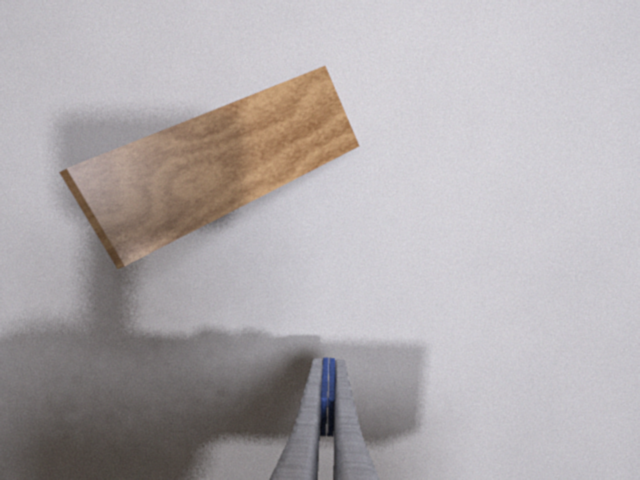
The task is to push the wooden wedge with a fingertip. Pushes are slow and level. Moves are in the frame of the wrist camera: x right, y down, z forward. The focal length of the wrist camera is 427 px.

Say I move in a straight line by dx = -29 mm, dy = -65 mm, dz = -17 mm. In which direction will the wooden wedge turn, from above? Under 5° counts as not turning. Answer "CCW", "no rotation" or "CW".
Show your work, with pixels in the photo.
The push goes from (328, 374) to (215, 140).
In the photo, it goes mostly up.
The center of mass is at (209, 168). Projected to the push's height, it's at (203, 171).
The push's line passes right of the center of mass.
Pushing up, right of the center of mass, turns it counterclockwise.
Answer: CCW

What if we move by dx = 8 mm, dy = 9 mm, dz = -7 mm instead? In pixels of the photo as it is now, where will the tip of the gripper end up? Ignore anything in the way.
(358, 414)

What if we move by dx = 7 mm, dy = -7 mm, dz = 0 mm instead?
(353, 351)
